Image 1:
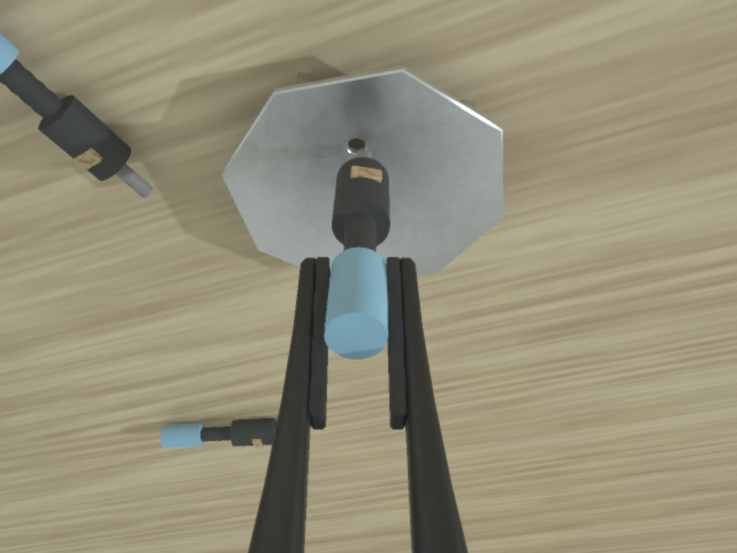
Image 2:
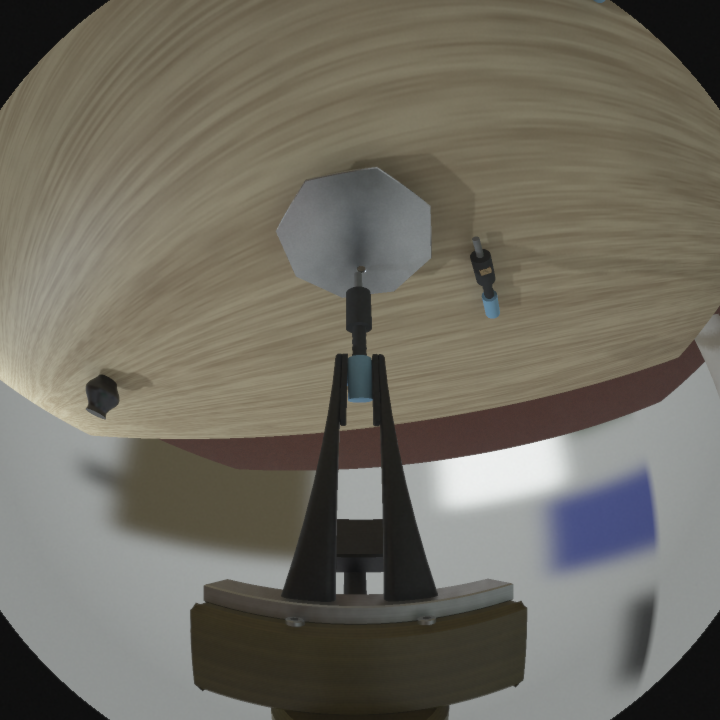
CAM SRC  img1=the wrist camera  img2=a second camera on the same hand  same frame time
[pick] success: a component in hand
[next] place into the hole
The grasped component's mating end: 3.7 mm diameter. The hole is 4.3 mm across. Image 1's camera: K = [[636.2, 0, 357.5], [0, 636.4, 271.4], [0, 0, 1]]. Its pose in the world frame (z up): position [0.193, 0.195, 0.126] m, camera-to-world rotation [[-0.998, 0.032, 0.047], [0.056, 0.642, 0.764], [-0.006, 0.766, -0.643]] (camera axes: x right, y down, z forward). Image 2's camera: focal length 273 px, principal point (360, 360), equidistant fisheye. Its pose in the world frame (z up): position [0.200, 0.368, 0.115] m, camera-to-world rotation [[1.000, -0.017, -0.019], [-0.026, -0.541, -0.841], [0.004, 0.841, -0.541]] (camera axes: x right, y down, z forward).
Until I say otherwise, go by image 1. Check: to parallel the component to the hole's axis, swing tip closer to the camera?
yes
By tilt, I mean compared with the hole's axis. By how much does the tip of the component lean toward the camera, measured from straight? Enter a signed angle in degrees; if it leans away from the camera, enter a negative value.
-12.8°
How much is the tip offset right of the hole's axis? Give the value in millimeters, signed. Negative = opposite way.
1.6
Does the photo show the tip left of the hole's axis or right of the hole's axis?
right
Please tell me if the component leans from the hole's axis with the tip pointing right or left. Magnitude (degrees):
right, 1.2°
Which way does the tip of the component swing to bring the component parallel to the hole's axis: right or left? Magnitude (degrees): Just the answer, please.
left, 1.2°
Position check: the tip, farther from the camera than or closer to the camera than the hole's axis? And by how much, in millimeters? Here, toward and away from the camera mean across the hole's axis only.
0.0 mm
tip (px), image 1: (363, 156)
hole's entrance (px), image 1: (356, 146)
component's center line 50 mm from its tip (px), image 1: (357, 299)
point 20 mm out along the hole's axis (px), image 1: (355, 208)
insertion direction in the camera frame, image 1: [0.01, -0.77, 0.64]
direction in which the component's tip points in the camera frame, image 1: [0.03, -0.60, 0.80]
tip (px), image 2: (357, 274)
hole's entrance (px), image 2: (361, 269)
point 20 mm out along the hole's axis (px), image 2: (361, 298)
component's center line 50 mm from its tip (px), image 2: (359, 377)
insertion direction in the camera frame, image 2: [0.00, -0.84, 0.54]
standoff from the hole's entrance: 3.4 mm
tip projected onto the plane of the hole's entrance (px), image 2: (357, 269)
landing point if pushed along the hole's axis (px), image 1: (363, 146)
